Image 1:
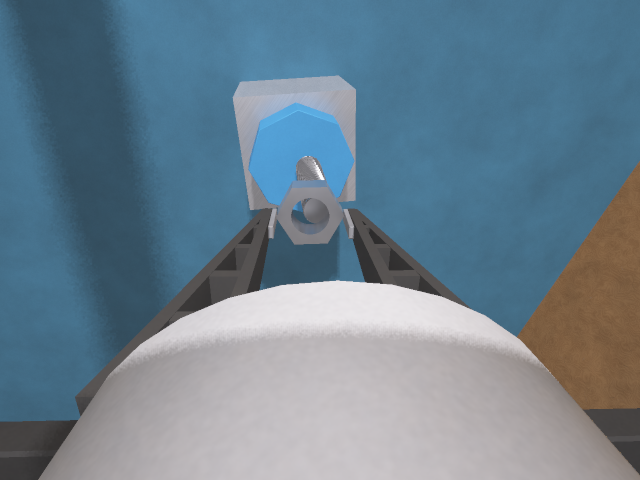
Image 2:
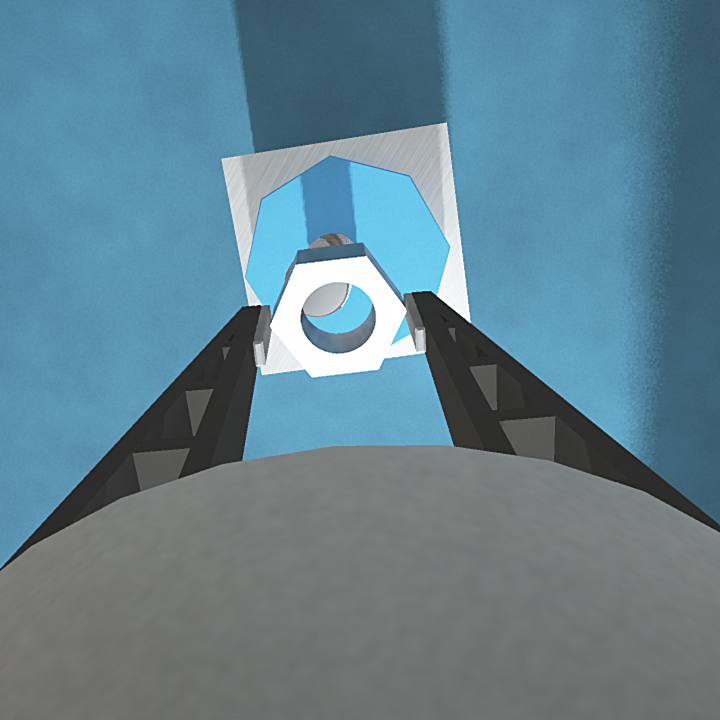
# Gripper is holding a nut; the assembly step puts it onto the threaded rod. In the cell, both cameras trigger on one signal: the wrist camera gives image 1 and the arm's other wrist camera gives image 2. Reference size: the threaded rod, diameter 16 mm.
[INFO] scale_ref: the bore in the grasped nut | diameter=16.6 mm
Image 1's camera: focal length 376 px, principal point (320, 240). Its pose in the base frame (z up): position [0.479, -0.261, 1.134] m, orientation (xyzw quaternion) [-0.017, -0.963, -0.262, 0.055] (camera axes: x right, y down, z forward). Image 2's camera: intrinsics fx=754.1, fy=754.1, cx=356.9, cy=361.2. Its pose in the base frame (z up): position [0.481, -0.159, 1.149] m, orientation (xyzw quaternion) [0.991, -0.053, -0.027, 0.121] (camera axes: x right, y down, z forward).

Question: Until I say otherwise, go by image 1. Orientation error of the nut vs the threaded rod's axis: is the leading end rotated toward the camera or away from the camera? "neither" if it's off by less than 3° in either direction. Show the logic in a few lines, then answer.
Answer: If it were straight, the nut would be seen about 26° from end-on
It's seen about 17° from end-on
Its back end leans 26 - 17 = 9° toward the camera, so its leading end points away from the camera
So: Away
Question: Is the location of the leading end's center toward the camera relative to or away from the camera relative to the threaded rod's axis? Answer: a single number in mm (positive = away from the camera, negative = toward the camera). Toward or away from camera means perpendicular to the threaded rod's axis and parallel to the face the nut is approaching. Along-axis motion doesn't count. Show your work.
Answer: Leading end at (309, 207), threaded rod at (319, 210)
Gap along the axis ≈ 3.4 mm
Pushed straight on, it lands at (309, 204)
Its miss has a component of 7.9 px toward the camera
Scale that way ≈ 1.9 px/mm
Offset = 7.9 / 1.9 = 4.2 mm
So: -4.2
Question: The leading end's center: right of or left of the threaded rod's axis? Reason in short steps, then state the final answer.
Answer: Leading end at (309, 207), threaded rod at (319, 210)
Gap along the axis ≈ 3.4 mm
Pushed straight on, it lands at (309, 204)
Its miss has a component of 8.6 px left
Scale that way ≈ 2.1 px/mm
Offset = 8.6 / 2.1 = 4.1 mm
So: Left
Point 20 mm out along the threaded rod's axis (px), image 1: (324, 230)
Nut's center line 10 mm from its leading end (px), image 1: (310, 214)
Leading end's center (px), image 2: (337, 299)
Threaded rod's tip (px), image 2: (316, 285)
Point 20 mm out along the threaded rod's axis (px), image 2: (307, 299)
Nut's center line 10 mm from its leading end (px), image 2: (338, 313)
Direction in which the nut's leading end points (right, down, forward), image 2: [-0.04, -0.37, 0.93]
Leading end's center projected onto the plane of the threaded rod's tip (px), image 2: (338, 297)
